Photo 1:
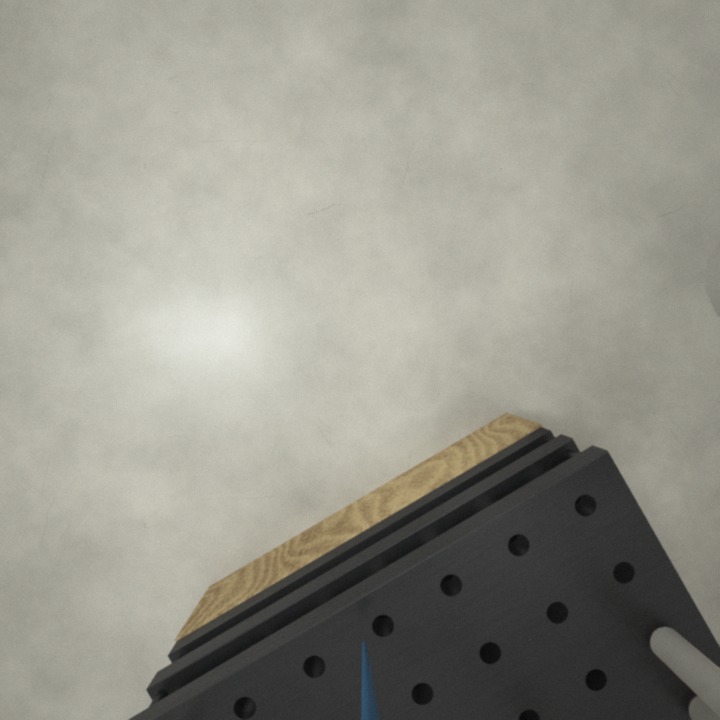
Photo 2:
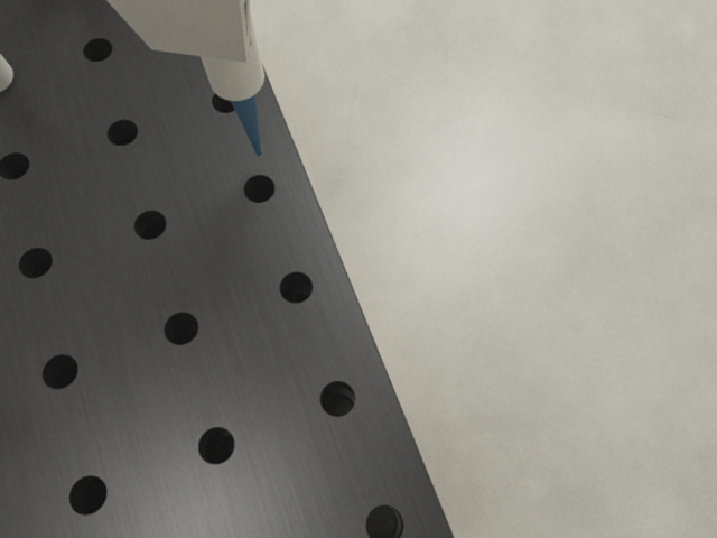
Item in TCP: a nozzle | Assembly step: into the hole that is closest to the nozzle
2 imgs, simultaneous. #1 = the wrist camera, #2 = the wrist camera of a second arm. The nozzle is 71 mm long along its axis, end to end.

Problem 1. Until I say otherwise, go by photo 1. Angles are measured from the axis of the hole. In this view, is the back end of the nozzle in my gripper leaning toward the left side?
No
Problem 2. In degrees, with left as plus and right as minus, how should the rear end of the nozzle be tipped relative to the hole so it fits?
+2°
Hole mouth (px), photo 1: (383, 625)
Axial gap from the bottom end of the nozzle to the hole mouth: 5.9 mm
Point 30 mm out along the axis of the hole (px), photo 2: (242, 128)
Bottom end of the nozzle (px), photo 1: (364, 643)
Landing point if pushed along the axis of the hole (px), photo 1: (363, 628)
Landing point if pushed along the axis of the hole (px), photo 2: (261, 164)
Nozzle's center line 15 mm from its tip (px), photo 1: (367, 689)
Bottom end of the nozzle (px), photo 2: (258, 153)
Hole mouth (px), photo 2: (259, 188)
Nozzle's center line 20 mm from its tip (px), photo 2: (247, 113)
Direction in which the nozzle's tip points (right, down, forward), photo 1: [-0.06, 0.00, 1.00]
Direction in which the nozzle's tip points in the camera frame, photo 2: [-0.01, 0.31, 0.95]
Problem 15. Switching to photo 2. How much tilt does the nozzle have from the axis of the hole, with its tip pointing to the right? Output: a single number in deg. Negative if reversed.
1
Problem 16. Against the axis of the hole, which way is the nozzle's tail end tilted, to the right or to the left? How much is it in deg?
1 deg left
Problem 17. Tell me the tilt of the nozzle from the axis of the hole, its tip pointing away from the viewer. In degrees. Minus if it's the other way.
2
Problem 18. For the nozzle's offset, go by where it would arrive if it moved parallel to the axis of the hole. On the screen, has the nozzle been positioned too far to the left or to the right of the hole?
It has been positioned too far to the right.
